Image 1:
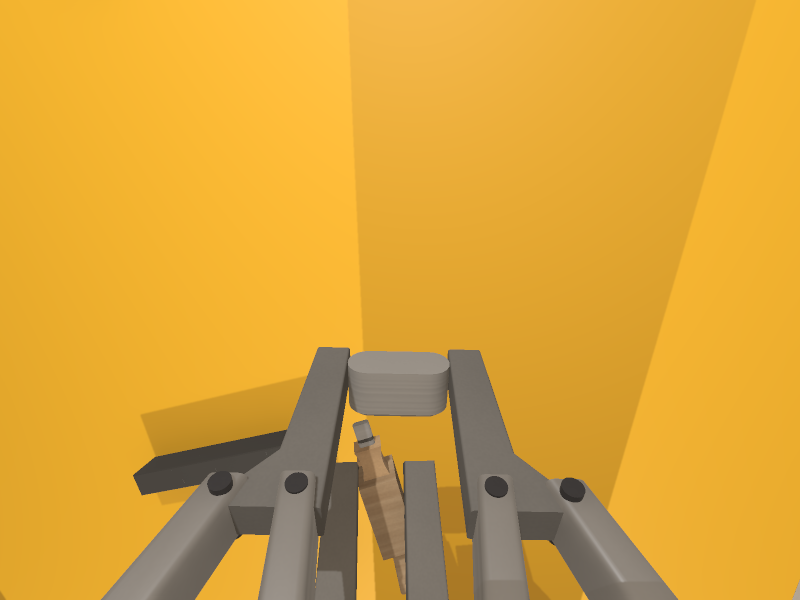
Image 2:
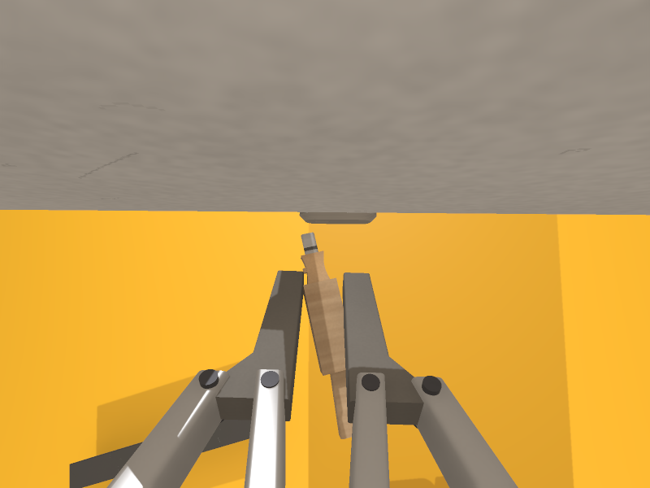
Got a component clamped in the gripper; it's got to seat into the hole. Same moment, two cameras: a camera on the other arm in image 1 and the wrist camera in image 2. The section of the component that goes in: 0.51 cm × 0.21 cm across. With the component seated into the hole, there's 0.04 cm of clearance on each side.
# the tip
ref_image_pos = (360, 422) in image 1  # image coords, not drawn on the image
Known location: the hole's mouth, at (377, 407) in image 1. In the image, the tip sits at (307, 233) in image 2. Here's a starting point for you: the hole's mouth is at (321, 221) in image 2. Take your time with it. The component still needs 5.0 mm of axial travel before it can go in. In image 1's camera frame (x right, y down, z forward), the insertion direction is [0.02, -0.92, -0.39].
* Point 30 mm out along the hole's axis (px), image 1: (378, 482)
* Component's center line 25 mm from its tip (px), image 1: (380, 485)
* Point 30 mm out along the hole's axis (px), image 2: (320, 301)
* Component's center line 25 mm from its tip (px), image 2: (322, 299)
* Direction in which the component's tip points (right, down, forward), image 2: [-0.23, -0.95, 0.20]
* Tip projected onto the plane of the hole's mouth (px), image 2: (307, 220)
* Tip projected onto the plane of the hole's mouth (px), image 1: (359, 409)

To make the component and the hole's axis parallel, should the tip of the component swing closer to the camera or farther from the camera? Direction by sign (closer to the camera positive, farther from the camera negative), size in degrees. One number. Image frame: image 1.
4

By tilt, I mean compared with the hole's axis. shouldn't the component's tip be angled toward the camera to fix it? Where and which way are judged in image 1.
yes

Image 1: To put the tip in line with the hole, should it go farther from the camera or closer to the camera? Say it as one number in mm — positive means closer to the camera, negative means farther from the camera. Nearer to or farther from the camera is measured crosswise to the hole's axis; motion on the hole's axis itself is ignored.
-1

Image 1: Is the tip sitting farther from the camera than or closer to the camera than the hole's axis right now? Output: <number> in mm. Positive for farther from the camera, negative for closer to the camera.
-1

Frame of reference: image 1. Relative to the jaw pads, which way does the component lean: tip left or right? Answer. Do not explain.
Left

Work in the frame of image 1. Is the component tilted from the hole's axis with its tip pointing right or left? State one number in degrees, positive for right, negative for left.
-14

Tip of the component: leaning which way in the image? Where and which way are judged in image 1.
Left

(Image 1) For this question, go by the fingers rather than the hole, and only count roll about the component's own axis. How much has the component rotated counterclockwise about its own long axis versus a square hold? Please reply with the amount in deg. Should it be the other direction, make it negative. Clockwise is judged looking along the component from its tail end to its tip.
-5

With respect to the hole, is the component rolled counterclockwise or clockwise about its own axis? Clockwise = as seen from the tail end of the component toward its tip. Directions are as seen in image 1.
Clockwise

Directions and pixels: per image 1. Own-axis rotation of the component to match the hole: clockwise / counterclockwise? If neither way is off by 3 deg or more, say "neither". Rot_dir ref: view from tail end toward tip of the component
Counterclockwise
